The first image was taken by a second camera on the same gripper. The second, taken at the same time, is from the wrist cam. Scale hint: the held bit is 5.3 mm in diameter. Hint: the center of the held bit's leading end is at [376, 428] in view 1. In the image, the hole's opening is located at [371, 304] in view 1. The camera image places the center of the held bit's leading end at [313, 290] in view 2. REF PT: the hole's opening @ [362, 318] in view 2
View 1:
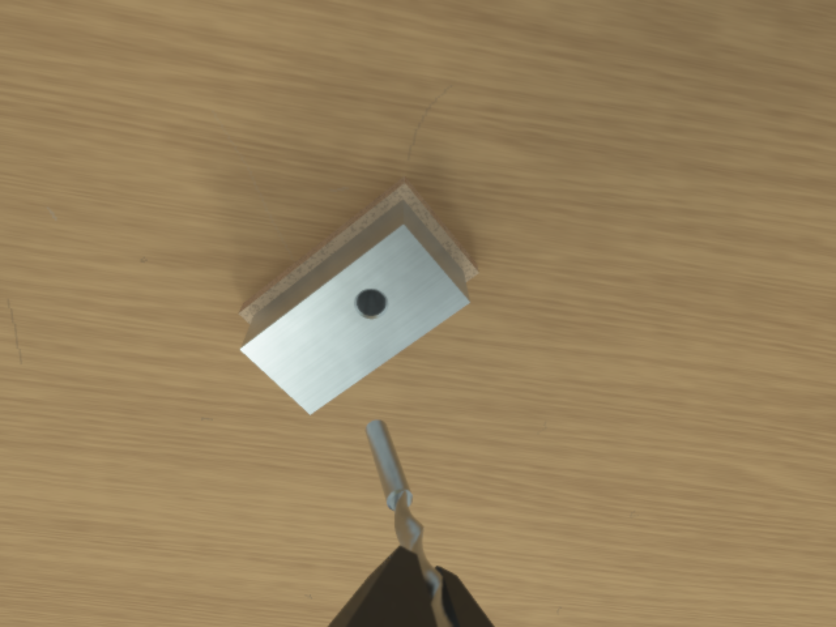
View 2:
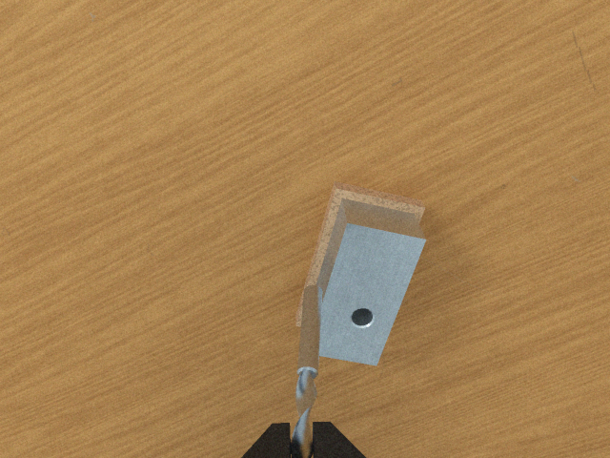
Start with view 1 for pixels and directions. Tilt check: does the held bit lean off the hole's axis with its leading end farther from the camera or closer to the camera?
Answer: Farther
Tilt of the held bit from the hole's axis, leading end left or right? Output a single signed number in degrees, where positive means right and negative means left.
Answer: -11
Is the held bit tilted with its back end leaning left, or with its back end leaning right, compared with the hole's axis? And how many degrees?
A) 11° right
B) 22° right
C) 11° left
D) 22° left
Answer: A
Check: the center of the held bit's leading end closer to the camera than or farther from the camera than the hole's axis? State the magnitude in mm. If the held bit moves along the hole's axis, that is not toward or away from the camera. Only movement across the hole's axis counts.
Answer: Farther, 26 mm
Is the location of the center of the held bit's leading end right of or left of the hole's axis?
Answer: Right
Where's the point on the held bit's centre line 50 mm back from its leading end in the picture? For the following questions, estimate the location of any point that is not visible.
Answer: [425, 577]
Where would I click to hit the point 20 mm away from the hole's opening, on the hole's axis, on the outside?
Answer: [367, 347]
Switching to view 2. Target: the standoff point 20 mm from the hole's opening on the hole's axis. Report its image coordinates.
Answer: [370, 359]
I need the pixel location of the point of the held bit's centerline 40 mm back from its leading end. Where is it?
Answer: [304, 416]
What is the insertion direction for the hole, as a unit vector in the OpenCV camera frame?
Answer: [-0.02, -0.46, 0.89]
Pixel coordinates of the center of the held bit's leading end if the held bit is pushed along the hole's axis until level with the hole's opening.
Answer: [311, 266]
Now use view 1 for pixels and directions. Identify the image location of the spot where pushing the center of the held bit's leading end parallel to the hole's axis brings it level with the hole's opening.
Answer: [377, 396]
